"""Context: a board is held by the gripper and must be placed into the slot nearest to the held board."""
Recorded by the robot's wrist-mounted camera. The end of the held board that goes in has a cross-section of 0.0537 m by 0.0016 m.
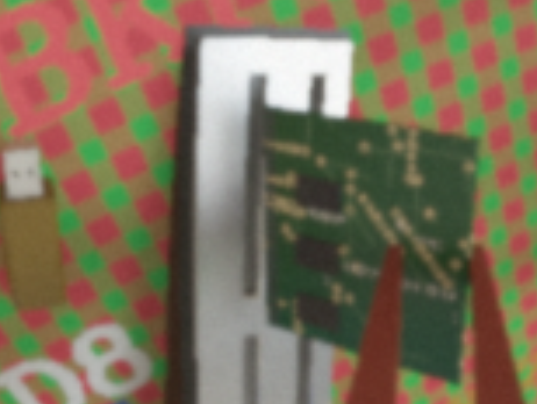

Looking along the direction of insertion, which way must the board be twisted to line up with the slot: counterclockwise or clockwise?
clockwise
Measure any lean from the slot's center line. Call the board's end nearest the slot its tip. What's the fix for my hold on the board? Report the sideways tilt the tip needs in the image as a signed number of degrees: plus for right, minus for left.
33°
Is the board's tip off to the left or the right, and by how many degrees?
The left, 33°
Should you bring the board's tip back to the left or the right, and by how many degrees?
The right, 33°
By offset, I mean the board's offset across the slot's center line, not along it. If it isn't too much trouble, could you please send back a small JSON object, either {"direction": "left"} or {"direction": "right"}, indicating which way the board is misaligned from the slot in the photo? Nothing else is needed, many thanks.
{"direction": "left"}
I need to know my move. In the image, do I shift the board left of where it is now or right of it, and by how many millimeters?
Right of it, 1.5 mm
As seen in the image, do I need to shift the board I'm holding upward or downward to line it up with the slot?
upward
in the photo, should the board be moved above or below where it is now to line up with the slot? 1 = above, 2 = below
1
